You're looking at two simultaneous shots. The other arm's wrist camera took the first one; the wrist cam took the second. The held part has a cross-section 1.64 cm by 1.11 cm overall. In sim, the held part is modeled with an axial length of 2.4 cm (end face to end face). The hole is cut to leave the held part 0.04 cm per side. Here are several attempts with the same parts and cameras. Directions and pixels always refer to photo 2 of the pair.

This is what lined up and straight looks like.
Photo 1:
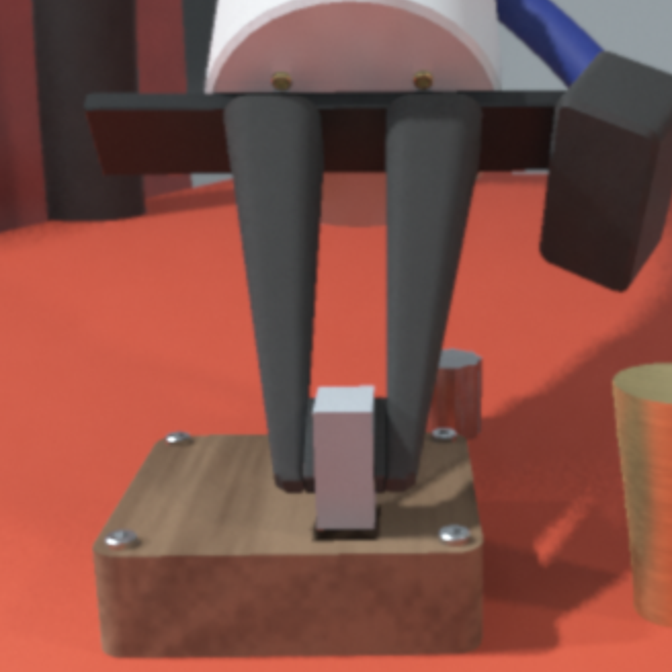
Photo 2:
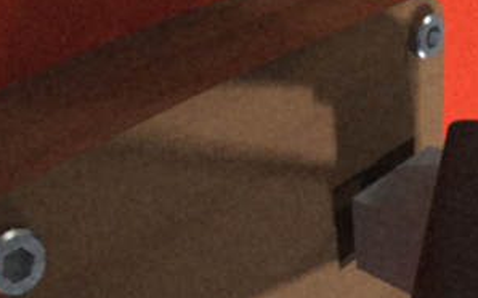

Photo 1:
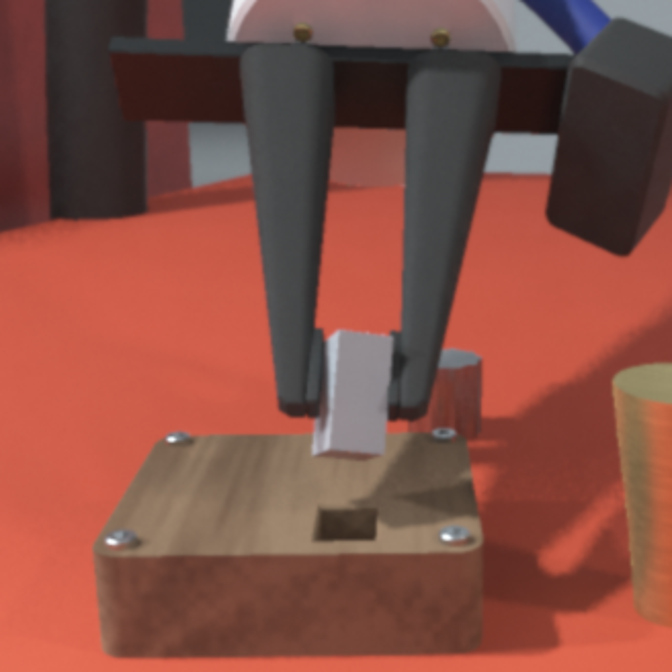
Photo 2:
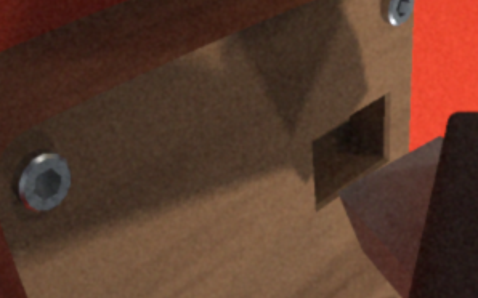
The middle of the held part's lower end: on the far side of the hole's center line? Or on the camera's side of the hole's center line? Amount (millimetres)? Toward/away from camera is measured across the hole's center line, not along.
4 mm to the camera's side
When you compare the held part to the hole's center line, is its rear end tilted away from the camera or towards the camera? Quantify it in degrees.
23.5° towards
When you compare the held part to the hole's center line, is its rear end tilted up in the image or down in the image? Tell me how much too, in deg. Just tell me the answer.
12.6° down
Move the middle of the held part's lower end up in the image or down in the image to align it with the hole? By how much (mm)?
3 mm up
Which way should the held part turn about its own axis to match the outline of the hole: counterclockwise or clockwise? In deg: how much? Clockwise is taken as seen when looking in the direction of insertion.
15.3° clockwise
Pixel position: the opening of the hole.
[353, 150]
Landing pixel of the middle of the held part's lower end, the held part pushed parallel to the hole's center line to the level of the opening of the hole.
[333, 164]
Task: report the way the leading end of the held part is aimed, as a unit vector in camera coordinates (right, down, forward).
[-0.48, -0.44, 0.76]

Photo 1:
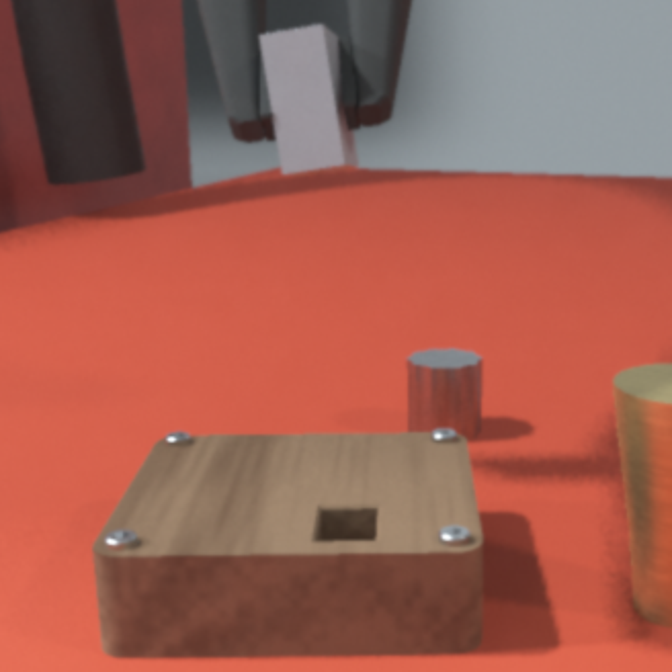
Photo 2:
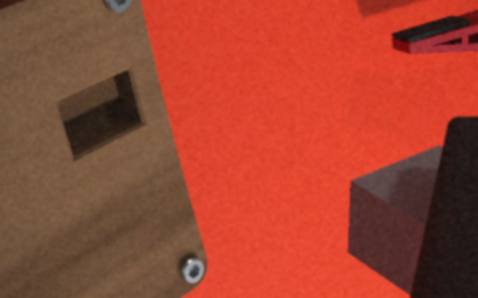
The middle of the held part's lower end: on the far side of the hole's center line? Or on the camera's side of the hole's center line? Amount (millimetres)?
5 mm to the far side
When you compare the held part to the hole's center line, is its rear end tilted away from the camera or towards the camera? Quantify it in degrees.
1.4° towards
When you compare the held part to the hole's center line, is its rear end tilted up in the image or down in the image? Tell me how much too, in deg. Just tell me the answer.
11.5° down
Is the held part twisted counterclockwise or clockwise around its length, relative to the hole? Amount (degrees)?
6.0° clockwise
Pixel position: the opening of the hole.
[102, 112]
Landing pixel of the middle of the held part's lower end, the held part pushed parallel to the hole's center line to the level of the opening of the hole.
[123, 116]
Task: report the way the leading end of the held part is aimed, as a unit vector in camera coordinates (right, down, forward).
[-0.71, -0.40, 0.58]
